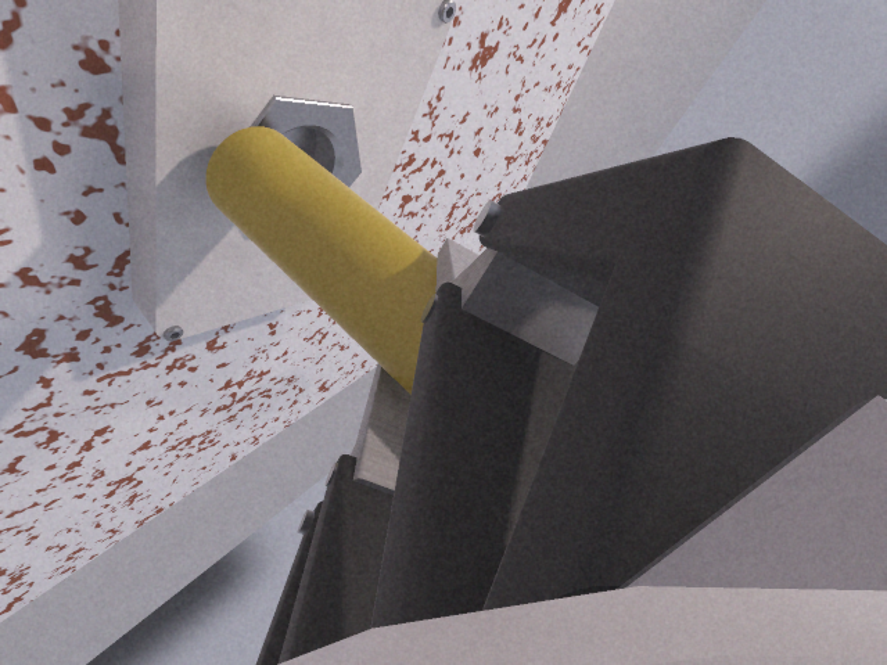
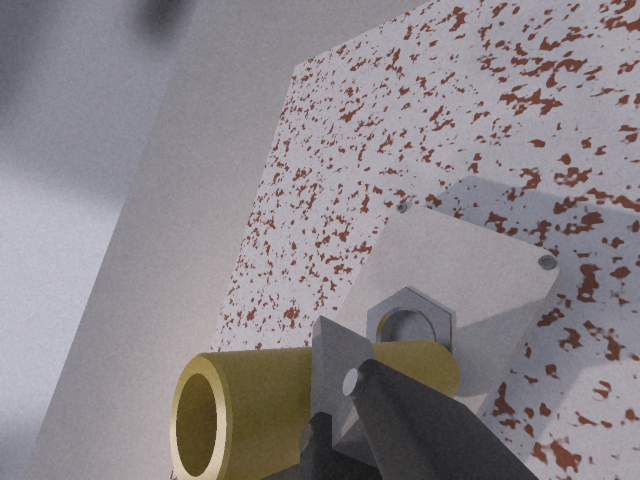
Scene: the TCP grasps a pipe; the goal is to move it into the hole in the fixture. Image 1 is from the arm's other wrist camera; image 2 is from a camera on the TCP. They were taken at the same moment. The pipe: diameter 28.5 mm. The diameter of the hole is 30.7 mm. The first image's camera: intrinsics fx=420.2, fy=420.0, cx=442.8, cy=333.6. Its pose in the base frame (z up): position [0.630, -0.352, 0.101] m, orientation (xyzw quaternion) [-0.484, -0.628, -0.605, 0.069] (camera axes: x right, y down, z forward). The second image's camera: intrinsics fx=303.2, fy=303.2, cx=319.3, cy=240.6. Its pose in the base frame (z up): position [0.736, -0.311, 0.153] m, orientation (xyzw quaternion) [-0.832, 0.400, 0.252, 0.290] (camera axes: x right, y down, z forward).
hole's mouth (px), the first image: (300, 174)
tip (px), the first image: (255, 175)
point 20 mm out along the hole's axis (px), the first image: (336, 211)
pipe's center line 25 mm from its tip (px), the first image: (308, 222)
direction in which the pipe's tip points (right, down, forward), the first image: [-0.72, -0.62, 0.31]
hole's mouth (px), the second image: (404, 338)
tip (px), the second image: (428, 371)
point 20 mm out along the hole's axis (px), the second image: (385, 336)
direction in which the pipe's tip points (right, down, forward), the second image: [0.70, 0.20, 0.69]
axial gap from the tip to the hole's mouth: 5.5 mm
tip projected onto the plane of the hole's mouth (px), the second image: (433, 370)
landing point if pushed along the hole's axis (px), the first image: (244, 164)
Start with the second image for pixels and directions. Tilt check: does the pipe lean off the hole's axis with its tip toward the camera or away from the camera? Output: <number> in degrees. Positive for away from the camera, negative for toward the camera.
-4
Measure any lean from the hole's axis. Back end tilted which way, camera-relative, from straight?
Away from the camera.
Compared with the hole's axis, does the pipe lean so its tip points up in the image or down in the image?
up
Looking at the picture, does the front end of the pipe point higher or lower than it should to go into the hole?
higher
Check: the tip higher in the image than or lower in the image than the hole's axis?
lower
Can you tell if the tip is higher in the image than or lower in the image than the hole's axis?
lower
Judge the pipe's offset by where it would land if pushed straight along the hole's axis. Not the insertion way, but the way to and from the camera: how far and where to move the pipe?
14.5 mm farther from the camera
